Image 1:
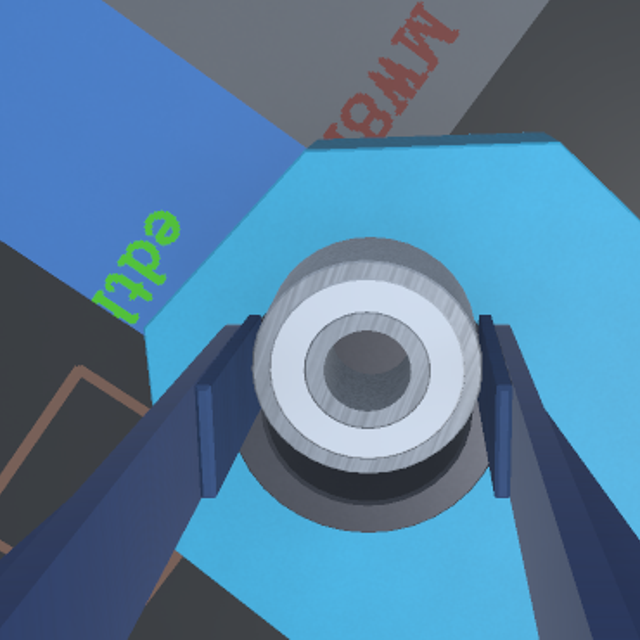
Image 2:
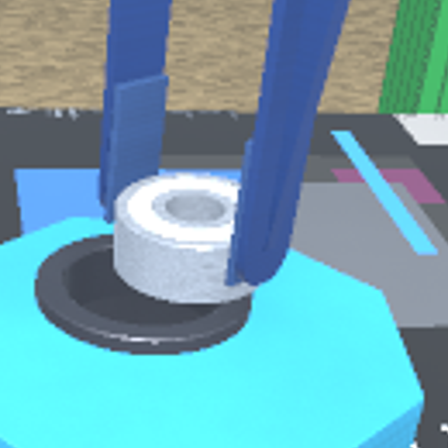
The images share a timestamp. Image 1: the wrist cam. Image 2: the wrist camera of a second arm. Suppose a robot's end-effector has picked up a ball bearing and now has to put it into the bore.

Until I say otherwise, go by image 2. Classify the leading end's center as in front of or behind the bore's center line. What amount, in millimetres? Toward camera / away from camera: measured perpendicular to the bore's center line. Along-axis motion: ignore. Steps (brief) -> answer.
Image 2: leading end at (190, 262), bore at (144, 281)
Image 1: leading end at (371, 337), bore at (367, 410)
Let g be the gap along the axis, d the offset away from image 2's camera, and s the offset to the right in image 2
s ≈ 9.4 mm
In image 2 it looks 5.1 mm out along the axis: 0.87 g + 0.49 d - 0.01 s = 5.1
In image 1 it looks -11.5 mm out along the axis: 0.42 g - 0.59 d - 0.69 s = -11.5
Solving: g = 0.8 mm, d = 9.1 mm
Answer: 9.1 mm behind
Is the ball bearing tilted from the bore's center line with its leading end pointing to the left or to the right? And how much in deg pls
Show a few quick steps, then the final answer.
Leading end at (190, 262)
10 mm back along its center line: (194, 221)
If it were straight, that would be at (195, 220)
The difference has a component of 0.9 px to the left
At about 4.69 px/mm, that's 0.9 / 4.69 = 0.2 mm
Its back end leans asin(0.2 / 10) = 1° that way, so its leading end points to the right
Answer: 1 degree right
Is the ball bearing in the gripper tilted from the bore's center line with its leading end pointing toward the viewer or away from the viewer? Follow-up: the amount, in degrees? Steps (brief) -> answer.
If it were straight, the ball bearing would be seen about 62° from end-on
It's seen about 60° from end-on
Its back end leans 62 - 60 = 2° toward the viewer, so its leading end points away from the viewer
Answer: 2 degrees away
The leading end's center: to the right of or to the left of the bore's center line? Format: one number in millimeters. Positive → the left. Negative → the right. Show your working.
Leading end at (190, 262), bore at (144, 281)
Gap along the axis ≈ 0.8 mm
Pushed straight in, it lands at (190, 265)
Its miss has a component of 43.6 px to the right
Scale that way ≈ 4.64 px/mm
Offset = 43.6 / 4.64 = 9.4 mm
Answer: -9.4
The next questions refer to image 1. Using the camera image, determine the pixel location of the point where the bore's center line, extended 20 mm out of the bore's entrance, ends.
(358, 470)
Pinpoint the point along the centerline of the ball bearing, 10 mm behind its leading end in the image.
(368, 362)
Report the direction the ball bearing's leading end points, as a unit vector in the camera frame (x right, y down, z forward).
[-0.01, -0.26, 0.97]
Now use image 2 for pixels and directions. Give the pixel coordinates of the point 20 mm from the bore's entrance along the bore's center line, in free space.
(152, 195)
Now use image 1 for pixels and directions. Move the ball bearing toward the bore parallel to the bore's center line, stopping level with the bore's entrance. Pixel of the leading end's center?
(371, 336)
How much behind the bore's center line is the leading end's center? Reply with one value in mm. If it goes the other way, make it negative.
-13.1
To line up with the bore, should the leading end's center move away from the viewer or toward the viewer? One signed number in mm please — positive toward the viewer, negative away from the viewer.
-13.1
